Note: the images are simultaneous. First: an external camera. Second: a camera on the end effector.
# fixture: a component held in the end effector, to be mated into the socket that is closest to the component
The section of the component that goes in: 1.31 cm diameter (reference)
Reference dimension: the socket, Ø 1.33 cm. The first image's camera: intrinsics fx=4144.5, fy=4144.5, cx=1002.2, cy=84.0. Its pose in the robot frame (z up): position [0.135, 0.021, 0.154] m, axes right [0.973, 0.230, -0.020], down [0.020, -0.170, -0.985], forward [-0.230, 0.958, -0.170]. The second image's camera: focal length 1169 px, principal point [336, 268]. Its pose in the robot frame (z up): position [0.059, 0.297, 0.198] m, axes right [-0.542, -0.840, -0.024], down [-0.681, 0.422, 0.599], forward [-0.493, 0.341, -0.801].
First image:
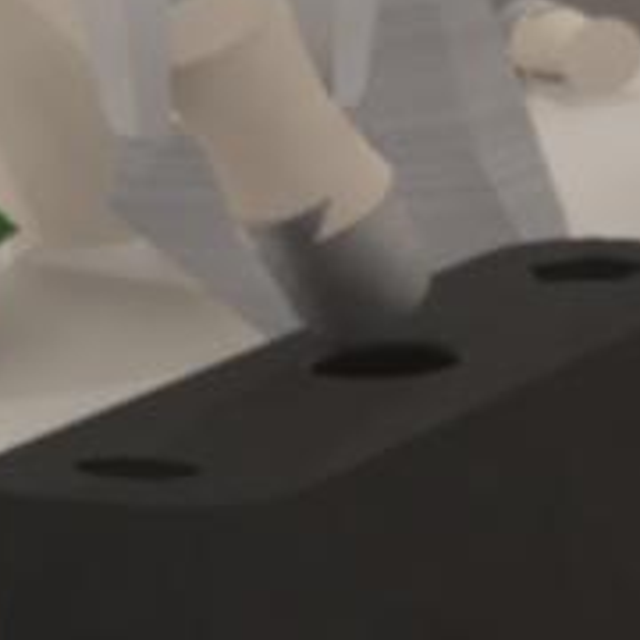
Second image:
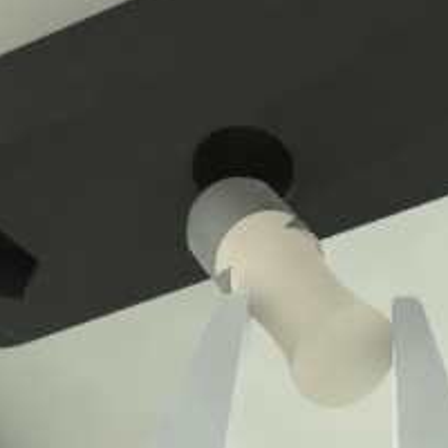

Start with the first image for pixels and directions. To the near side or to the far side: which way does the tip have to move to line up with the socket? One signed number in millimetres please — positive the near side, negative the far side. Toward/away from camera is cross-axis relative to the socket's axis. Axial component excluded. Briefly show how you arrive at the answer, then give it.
The first image: tip at [375, 302], socket at [384, 359]
The second image: tip at [226, 214], socket at [242, 173]
Let g be the gap along the axis, d the offset away from the first image's camera, and s the offset to the right in the first image
s ≈ -0.6 mm
In the first image it looks 5.1 mm out along the axis: 0.97 g + 0.23 d = 5.1
In the second image it looks 5.6 mm out along the axis: 0.54 g + 0.77 d - 0.35 s = 5.6
Solving: g = 4.3 mm, d = 4.0 mm
Answer: +4.0
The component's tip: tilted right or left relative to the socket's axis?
right
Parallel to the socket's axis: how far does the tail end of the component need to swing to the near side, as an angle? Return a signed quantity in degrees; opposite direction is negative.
-18
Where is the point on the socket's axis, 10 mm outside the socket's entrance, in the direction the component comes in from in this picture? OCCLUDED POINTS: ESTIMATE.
[379, 248]
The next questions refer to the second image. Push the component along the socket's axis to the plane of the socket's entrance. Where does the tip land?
[230, 196]
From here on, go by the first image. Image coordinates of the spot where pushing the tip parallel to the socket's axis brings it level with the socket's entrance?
[377, 349]
